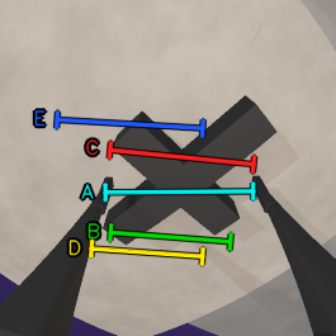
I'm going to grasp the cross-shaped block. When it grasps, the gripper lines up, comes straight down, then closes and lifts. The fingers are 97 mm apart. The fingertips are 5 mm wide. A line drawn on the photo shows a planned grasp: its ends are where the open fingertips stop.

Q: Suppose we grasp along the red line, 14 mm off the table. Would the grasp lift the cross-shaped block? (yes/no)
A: yes
